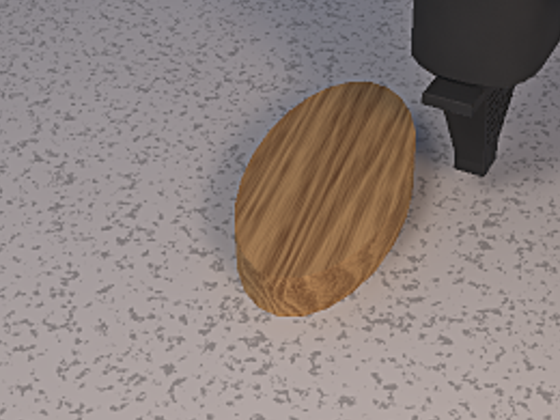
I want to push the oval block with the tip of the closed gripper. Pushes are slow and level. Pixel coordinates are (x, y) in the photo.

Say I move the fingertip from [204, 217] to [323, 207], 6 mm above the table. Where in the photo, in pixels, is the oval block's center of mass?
[329, 185]

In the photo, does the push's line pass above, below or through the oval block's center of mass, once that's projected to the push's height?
Below it

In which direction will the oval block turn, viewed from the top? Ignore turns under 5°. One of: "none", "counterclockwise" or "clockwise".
counterclockwise
